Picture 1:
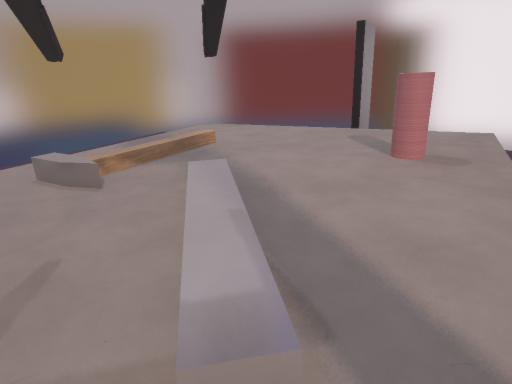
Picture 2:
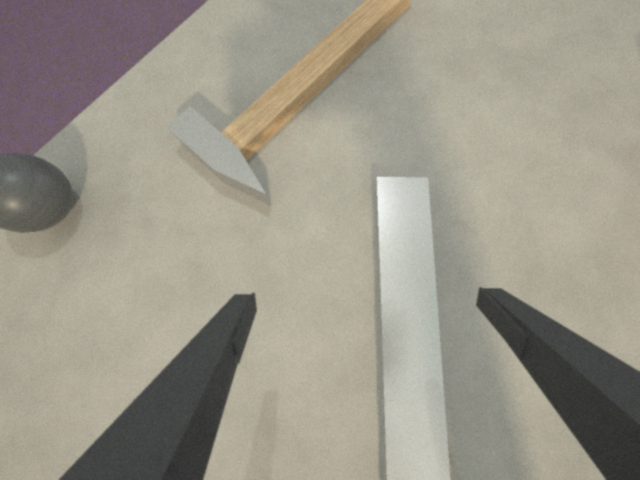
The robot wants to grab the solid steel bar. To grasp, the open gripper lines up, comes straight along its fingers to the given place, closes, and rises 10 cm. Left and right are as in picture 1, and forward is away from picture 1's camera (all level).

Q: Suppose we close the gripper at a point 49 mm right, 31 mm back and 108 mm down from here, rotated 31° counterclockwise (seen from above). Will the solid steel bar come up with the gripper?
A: No.
